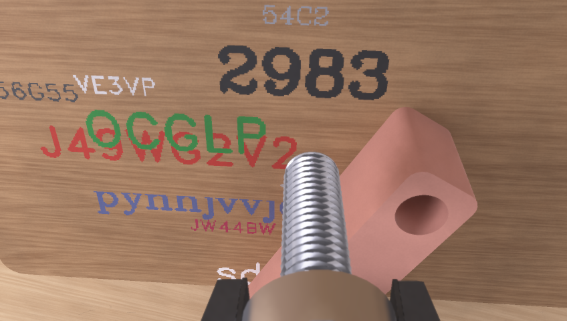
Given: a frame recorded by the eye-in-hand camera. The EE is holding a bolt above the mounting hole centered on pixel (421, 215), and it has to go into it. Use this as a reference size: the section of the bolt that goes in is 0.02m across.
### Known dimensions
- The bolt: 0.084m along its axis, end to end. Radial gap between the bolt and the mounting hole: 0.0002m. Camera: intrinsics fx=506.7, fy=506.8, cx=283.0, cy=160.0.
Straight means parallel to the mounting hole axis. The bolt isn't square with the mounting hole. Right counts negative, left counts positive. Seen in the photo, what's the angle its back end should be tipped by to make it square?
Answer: 3°
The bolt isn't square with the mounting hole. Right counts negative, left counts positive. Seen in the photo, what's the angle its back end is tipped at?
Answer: -3°
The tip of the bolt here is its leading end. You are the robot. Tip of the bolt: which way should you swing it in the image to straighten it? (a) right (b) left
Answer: a
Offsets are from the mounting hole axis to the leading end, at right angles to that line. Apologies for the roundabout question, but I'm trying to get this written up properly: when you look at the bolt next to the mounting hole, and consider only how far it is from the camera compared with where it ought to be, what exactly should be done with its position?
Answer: Move it farther from the camera
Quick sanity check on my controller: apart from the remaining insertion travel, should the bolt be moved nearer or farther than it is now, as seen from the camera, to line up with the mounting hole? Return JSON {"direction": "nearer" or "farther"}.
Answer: {"direction": "farther"}
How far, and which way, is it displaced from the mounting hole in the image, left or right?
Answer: 38.7 mm left
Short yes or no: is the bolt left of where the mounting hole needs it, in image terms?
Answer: Yes
